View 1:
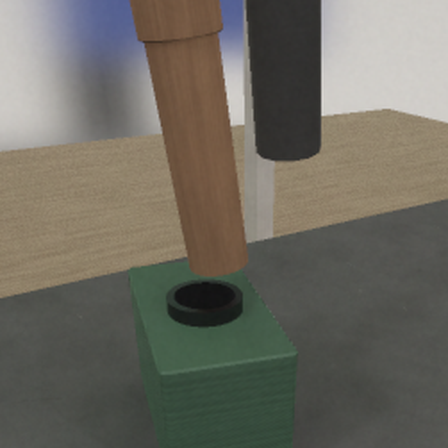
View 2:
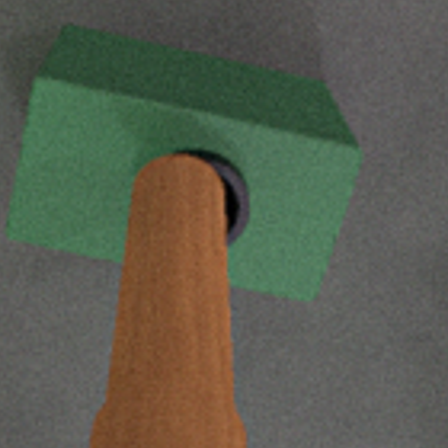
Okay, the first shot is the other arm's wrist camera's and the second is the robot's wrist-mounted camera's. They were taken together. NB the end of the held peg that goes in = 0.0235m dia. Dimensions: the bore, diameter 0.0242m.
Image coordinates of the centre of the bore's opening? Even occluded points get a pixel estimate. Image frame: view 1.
(204, 295)
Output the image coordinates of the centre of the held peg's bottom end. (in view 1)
(218, 262)
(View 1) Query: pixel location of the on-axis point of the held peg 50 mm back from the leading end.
(196, 127)
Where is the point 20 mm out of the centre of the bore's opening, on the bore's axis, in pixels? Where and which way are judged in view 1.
(202, 246)
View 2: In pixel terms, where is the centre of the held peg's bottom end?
(177, 194)
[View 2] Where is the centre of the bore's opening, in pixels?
(195, 208)
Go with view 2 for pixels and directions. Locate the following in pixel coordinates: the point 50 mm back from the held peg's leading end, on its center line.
(172, 329)
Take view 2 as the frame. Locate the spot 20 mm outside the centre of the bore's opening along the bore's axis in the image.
(196, 244)
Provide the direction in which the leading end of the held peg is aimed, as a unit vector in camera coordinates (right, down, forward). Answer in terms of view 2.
[0.04, -0.44, 0.90]
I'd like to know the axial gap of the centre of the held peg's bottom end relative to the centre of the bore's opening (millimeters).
10.0 mm
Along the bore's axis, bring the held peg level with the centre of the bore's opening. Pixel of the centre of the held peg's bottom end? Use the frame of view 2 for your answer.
(177, 177)
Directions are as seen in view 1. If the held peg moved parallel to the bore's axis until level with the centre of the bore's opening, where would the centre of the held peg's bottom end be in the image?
(219, 286)
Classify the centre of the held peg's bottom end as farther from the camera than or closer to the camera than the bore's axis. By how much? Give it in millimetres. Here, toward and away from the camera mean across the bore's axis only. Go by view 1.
Farther, 8.1 mm
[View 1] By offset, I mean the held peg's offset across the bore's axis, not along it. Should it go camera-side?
Yes.
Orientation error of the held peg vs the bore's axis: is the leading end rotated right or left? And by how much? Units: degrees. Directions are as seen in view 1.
Right, 7°
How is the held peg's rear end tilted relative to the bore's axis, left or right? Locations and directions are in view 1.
Left
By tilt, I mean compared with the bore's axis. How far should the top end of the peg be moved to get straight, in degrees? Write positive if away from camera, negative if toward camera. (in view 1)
+2°
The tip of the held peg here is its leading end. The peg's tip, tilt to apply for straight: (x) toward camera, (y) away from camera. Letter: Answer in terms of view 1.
x
